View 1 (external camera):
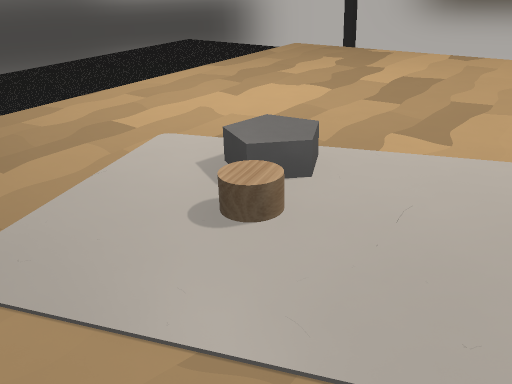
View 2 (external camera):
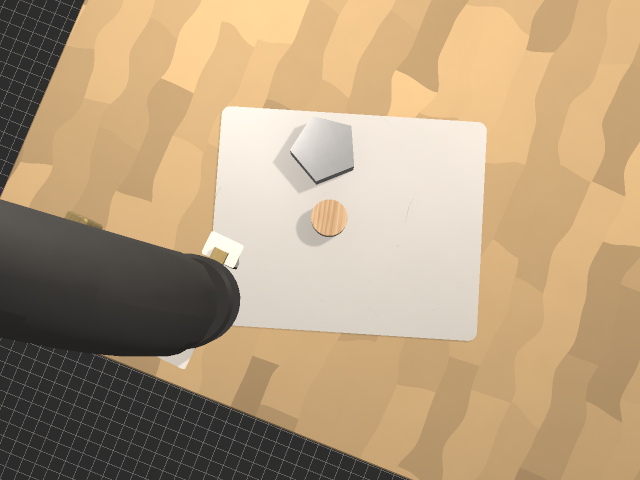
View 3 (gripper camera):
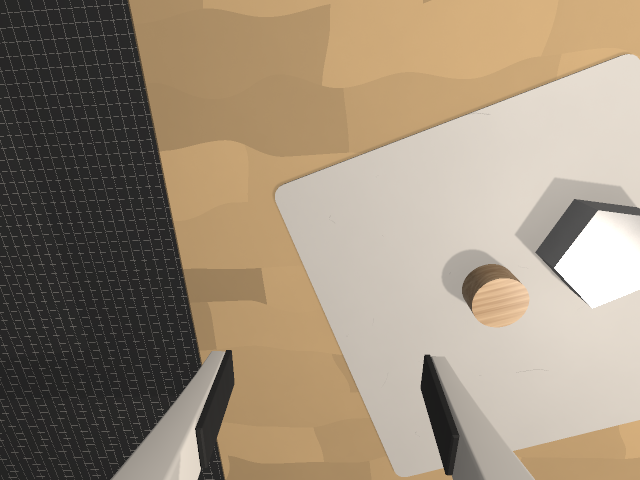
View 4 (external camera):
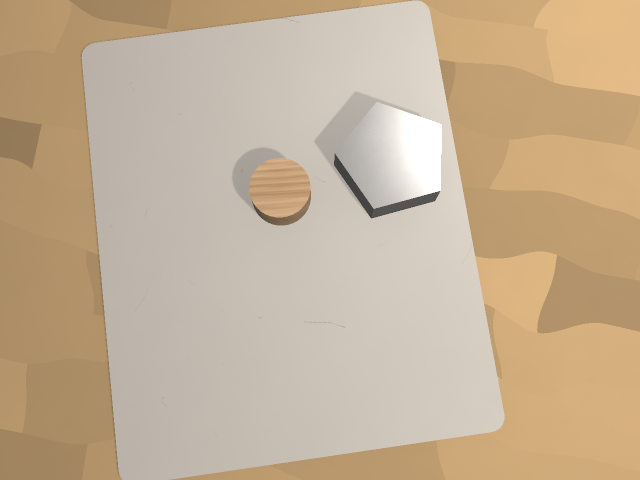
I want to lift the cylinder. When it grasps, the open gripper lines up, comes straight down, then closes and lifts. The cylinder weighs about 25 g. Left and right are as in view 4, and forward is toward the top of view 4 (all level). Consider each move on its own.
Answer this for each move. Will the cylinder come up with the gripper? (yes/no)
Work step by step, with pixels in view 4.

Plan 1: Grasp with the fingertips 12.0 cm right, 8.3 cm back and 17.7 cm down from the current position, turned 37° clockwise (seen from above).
Open fingertips: [253, 143] and [312, 213]
Their height above the table: 1.3 cm
Way in: clear.
The fingers overlap it by 1.4 cm from their tips.
Width at the pads: 4.4 cm
Once gripped, the pads press on it head-on.
Weight: about 25 g
Center of mass: [280, 192], 0.8 cm horizontally from the middle of where it's gripped
The pads can hold that.
Answer: yes

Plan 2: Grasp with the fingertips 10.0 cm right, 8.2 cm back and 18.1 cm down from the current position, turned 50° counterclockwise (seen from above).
Open fingertips: [218, 204] and [293, 151]
Their height above the table: 0.9 cm
Way in: clear.
The fingers overlap it by 1.8 cm from their tips.
They meet a corner or a slope.
That's too steep for friction to hold.
Answer: no

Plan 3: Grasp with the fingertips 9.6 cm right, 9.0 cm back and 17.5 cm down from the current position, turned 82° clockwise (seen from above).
Open fingertips: [246, 231] and [255, 141]
Their height above the table: 1.4 cm
Way in: clear.
The fingers overlap it by 1.2 cm from their tips.
They meet a corner or a slope.
That's too steep for friction to hold.
Answer: no
